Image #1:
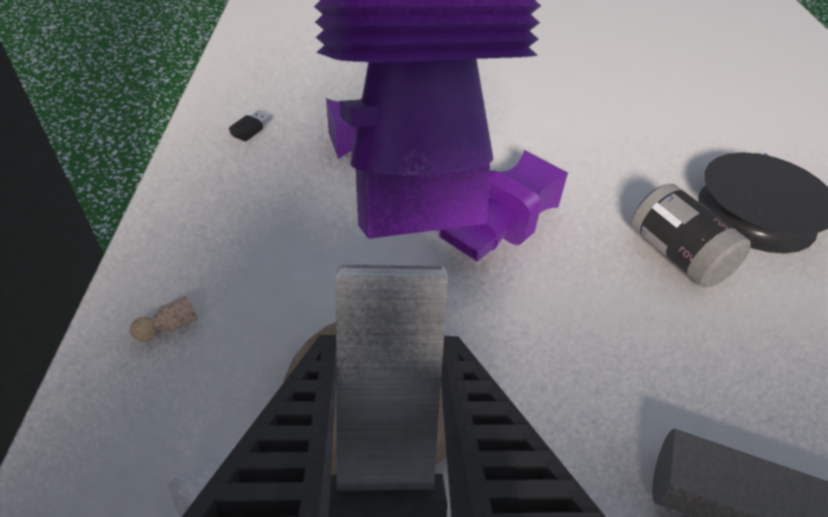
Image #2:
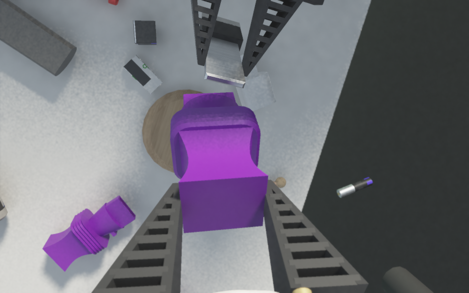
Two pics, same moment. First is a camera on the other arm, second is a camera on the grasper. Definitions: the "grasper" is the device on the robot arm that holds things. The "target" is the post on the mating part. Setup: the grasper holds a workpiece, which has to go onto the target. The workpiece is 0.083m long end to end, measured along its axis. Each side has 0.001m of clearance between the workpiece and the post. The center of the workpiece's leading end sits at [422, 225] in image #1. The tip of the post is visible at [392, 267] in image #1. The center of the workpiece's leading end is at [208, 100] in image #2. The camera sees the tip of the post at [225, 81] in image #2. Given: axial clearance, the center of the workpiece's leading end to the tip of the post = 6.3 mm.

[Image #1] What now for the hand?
Tilt the workpiece's rear end 3° to the right and 3° away from the viewer, pivoting on its leading end. Turn it 16° clockwise, as seen from its rear end. Move the workpiece 6.5 mm to the left and 11.4 mm toward the viewer. Then slide it straight on.

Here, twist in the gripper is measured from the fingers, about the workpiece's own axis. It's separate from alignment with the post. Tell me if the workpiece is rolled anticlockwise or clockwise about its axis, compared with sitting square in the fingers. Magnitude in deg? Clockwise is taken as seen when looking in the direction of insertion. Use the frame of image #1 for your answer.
0°

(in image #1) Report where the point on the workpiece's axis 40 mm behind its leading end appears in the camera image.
[423, 41]

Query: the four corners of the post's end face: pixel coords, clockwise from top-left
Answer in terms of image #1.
[342, 264], [441, 265], [442, 269], [341, 268]

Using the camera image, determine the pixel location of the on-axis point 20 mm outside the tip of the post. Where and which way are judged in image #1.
[395, 176]

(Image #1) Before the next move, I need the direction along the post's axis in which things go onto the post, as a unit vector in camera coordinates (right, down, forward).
[-0.04, 0.94, 0.35]

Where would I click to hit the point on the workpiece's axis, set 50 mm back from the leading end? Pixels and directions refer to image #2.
[216, 153]

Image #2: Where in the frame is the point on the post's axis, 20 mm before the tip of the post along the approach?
[227, 99]

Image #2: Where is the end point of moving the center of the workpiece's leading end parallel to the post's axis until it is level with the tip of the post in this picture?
[208, 94]

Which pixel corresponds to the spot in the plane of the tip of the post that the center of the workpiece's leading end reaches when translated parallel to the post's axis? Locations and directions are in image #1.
[421, 250]

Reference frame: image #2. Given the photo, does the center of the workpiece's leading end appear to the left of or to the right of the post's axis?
left

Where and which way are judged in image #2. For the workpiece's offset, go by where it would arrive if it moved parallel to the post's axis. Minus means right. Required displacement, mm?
-10.3 mm
